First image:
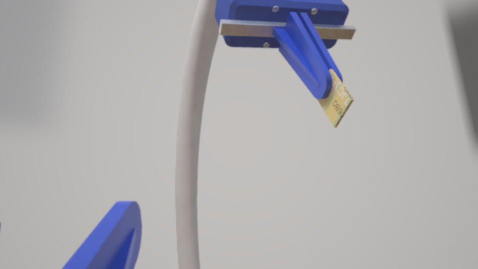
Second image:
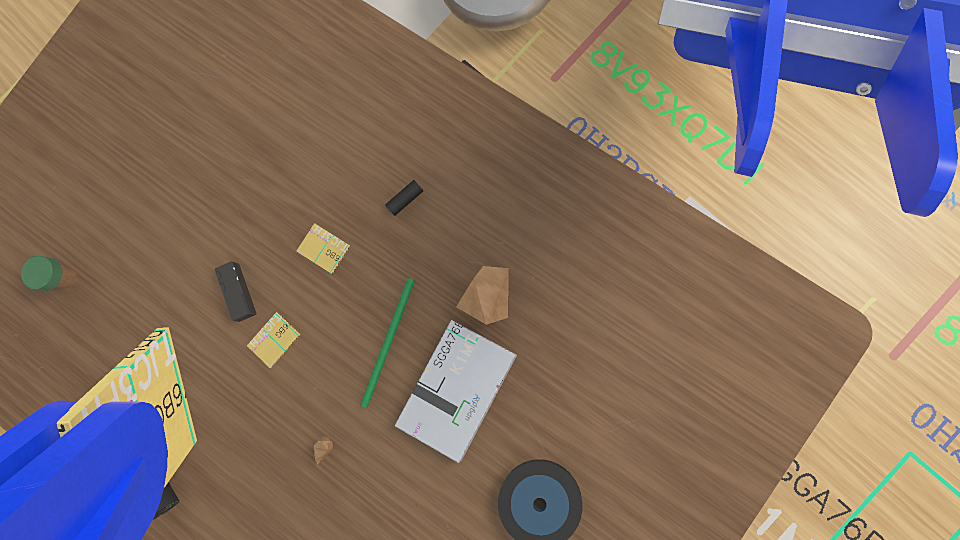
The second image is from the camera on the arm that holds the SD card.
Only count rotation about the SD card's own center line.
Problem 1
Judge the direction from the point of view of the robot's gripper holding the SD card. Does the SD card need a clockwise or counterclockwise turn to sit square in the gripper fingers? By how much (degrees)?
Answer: 5 degrees clockwise
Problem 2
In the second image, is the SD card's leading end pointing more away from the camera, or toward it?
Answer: Away
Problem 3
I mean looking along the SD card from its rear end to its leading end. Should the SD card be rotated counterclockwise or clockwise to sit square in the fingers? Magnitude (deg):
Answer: 5 degrees clockwise
